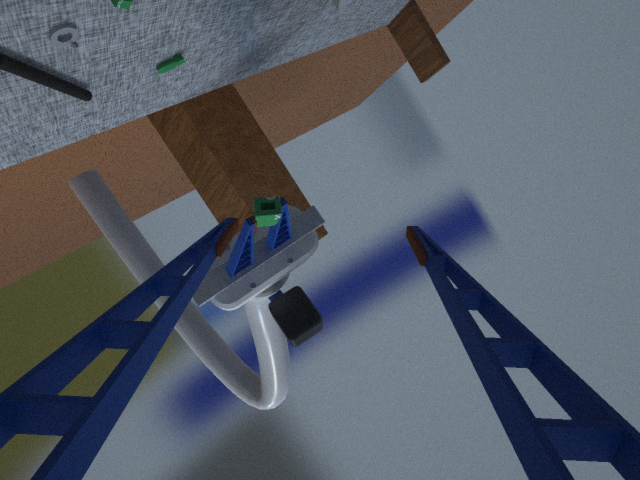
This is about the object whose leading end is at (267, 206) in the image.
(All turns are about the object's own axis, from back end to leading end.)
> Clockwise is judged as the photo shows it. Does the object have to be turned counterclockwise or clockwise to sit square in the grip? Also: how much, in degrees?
Counterclockwise, 28 degrees
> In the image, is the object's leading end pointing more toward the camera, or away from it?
Toward
